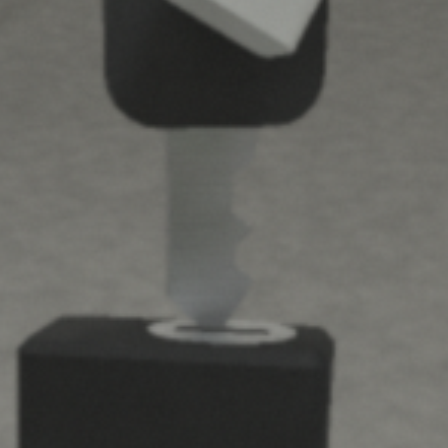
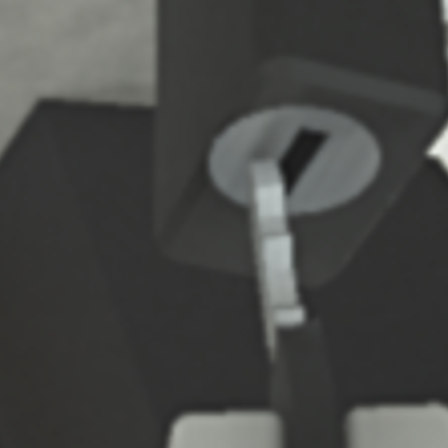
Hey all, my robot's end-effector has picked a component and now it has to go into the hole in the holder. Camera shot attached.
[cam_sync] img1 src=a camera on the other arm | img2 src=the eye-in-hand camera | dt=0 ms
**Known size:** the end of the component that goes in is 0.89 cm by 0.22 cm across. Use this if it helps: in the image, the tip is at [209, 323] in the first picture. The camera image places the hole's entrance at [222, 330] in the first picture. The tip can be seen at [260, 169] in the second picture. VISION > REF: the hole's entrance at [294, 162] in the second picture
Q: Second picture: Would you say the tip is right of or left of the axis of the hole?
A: Left
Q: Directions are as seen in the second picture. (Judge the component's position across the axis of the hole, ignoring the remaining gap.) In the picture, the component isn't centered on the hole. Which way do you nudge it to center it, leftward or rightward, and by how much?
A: Rightward, 3.0 mm
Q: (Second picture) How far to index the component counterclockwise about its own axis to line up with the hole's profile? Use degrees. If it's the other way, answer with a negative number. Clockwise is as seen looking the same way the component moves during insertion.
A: -20
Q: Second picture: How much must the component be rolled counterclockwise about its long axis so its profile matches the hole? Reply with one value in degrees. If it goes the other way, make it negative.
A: -20
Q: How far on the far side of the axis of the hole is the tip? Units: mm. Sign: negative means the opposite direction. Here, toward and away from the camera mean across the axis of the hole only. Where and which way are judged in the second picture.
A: 0.4
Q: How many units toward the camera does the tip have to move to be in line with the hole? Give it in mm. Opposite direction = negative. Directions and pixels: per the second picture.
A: 0.4
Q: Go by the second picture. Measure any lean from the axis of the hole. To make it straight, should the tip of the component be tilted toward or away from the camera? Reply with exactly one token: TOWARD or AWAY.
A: AWAY
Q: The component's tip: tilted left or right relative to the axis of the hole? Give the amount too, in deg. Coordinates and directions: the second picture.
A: Left, 6 degrees
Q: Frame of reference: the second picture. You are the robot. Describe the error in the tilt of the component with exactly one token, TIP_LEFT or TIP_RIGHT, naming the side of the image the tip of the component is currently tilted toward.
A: TIP_LEFT
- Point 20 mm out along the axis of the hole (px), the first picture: [230, 122]
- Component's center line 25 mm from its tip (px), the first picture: [215, 65]
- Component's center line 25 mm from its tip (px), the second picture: [300, 425]
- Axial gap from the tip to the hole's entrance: 0.3 mm
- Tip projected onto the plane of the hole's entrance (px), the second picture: [260, 166]
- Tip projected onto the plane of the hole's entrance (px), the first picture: [209, 326]
